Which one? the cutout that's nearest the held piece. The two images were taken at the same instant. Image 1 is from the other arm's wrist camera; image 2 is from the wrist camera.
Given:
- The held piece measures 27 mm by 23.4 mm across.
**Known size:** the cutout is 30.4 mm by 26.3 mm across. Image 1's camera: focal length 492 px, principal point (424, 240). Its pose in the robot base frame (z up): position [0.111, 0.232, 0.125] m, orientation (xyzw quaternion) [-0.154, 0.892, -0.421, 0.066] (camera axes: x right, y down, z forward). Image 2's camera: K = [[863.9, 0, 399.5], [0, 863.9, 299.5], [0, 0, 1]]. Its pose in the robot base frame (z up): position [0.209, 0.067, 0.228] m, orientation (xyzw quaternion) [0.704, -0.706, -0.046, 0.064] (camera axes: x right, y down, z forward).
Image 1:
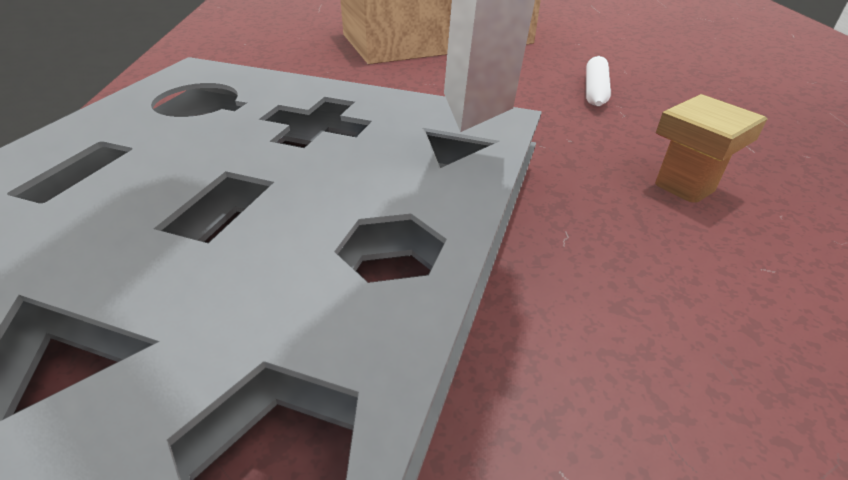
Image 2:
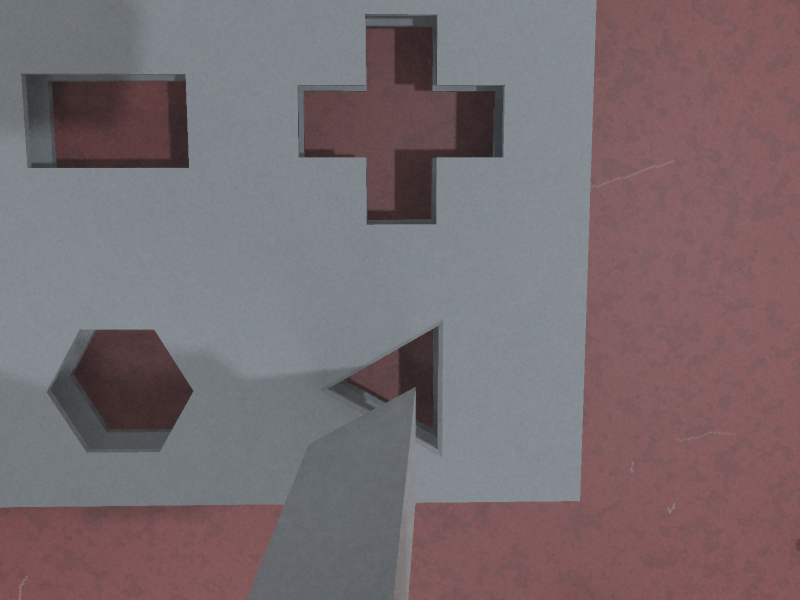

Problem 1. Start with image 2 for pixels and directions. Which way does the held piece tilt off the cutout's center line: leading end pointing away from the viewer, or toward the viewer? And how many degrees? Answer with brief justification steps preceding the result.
Leading end at (379, 445)
50 mm back along its center line: (356, 565)
If it were straight, that would be at (380, 545)
The difference has a component of 19.2 px away from the viewer
At about 5.85 px/mm, that's 19.2 / 5.85 = 3.3 mm
Its rear end leans asin(3.3 / 50) = 4° that way, so its leading end points toward the viewer
Answer: toward, 4°
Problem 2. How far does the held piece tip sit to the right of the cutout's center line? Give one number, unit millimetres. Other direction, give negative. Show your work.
Leading end at (379, 445), cutout at (401, 389)
Gap along the axis ≈ 18.1 mm
Pushed straight in, it lands at (379, 421)
Its miss has a component of 23.7 px to the left
Scale that way ≈ 4.21 px/mm
Offset = 23.7 / 4.21 = 5.6 mm
Answer: -5.6
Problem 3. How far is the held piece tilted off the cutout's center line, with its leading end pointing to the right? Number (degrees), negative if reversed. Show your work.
Leading end at (379, 445)
50 mm back along its center line: (356, 565)
If it were straight, that would be at (380, 545)
The difference has a component of 25.3 px to the left
At about 6.22 px/mm, that's 25.3 / 6.22 = 4.1 mm
Its rear end leans asin(4.1 / 50) = 5° that way, so its leading end points to the right
Answer: 5
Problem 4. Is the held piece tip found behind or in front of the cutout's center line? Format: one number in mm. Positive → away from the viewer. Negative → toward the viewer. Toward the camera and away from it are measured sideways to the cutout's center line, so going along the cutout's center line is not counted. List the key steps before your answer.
Image 2: leading end at (379, 445), cutout at (401, 389)
Image 1: leading end at (472, 110), cutout at (453, 144)
Let g be the gap along the axis, d the offset away from image 2's camera, and s the offset to the right in image 2
s ≈ -5.6 mm
In image 2 it looks 11.5 mm out along the axis: 0.26 g + 0.97 d + 0.05 s = 11.5
In image 1 it looks 12.5 mm out along the axis: 0.88 g - 0.1 d + 0.47 s = 12.5
Solving: g = 18.0 mm, d = 7.3 mm
Answer: 7.3
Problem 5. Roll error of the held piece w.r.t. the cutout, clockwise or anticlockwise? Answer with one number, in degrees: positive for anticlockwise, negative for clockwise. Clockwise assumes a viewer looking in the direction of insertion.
0
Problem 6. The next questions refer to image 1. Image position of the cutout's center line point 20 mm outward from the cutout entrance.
(456, 97)
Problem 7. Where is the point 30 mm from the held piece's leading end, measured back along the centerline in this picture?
(483, 27)
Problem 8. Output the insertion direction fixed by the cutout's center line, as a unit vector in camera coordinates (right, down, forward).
[-0.01, 0.77, 0.64]
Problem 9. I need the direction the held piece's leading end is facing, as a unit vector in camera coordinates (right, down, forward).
[-0.05, 0.70, 0.71]
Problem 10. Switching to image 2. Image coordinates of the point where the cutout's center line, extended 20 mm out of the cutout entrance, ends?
(404, 413)
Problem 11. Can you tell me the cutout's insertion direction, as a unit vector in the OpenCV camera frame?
[-0.03, -0.15, 0.99]
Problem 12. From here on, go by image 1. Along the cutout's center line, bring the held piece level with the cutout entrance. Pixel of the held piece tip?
(469, 154)
